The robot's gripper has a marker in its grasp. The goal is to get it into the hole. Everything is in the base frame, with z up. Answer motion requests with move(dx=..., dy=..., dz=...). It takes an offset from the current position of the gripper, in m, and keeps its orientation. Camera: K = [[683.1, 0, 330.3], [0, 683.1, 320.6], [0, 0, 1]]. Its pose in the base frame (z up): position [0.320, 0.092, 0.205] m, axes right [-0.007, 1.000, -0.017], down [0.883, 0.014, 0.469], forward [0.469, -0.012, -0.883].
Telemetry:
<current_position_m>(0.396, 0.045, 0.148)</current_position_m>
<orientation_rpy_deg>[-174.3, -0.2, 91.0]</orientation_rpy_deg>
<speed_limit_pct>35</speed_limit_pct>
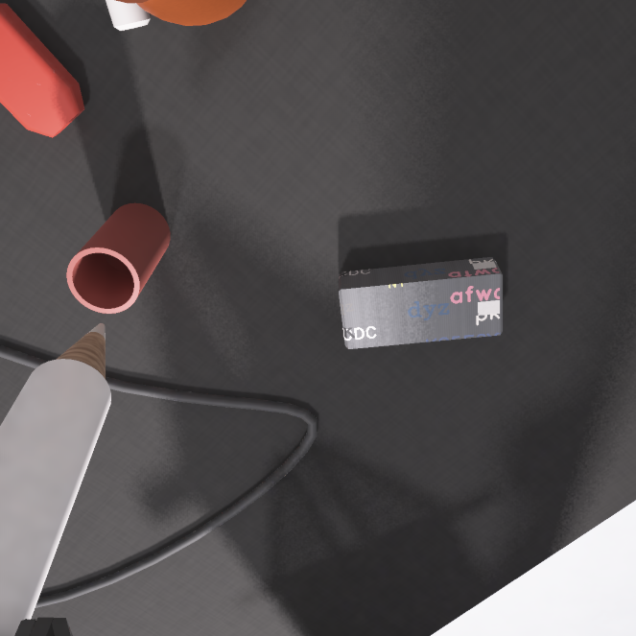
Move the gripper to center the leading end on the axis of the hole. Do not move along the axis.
move(dx=0.001, dy=-0.008, dz=0.000)
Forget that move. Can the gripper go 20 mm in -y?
move(dx=0.000, dy=-0.020, dz=0.000)
